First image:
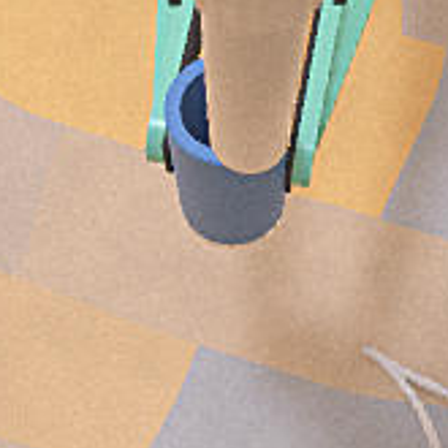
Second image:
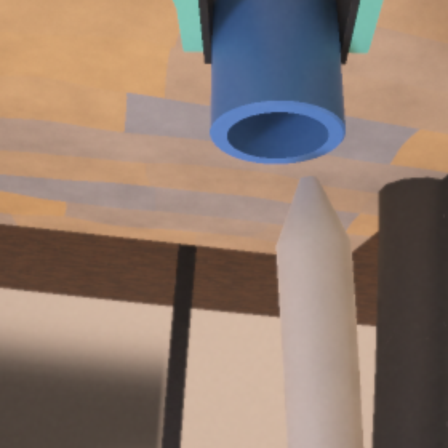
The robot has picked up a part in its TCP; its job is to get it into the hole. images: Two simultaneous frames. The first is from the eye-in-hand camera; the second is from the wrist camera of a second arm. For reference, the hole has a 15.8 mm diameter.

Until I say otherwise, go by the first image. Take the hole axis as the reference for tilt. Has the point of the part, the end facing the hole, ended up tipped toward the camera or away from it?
Away from it

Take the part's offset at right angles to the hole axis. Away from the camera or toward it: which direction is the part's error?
Toward the camera.

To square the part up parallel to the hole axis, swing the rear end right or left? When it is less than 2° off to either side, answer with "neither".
neither

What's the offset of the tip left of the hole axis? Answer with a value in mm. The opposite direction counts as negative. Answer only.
-3

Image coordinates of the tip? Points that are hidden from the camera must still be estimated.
[248, 153]

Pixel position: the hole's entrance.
[226, 107]

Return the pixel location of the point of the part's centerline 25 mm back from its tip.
[250, 108]

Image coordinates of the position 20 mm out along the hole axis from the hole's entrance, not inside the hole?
[222, 50]

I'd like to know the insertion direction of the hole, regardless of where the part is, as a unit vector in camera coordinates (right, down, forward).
[0.04, 0.22, 0.97]

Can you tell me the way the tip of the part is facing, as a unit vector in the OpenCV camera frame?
[0.01, 0.08, 1.00]

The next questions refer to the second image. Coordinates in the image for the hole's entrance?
[277, 136]

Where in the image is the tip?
[308, 178]

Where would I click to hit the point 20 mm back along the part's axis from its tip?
[317, 299]

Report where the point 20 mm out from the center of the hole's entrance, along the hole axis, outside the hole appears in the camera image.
[280, 260]

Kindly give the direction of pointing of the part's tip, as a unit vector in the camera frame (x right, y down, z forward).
[-0.05, -0.99, 0.14]

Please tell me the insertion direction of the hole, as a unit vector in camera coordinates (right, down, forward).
[0.00, -0.96, 0.28]

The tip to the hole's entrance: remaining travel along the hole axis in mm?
3 mm

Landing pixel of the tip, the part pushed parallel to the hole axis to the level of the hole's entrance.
[308, 161]

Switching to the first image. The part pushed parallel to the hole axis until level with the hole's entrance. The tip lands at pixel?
[248, 161]

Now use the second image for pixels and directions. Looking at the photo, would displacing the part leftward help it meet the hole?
Yes

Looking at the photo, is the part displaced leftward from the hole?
No

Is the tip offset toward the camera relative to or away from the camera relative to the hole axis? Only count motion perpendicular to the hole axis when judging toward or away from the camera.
Away

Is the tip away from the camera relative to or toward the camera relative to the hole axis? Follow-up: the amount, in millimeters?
9 mm away
